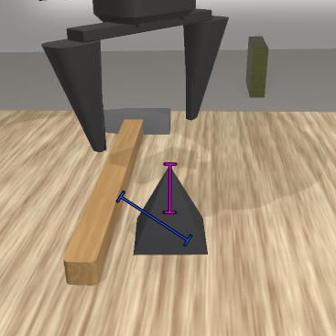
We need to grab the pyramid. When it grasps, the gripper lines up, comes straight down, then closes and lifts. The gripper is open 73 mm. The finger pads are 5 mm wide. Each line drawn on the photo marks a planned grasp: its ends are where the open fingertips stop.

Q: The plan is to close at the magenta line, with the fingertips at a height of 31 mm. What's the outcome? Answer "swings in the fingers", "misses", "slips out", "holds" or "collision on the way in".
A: holds
